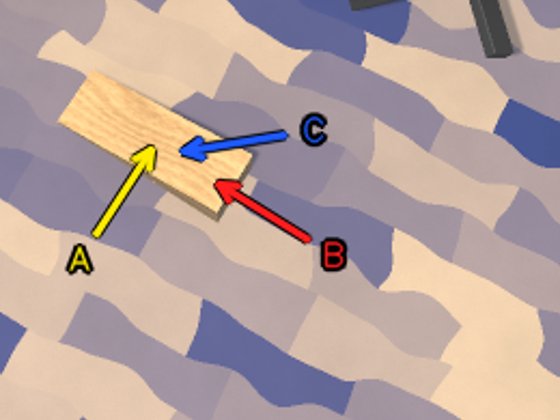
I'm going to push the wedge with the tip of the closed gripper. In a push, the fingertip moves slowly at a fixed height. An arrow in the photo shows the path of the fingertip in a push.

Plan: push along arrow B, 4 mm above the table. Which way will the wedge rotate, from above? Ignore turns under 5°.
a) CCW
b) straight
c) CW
b
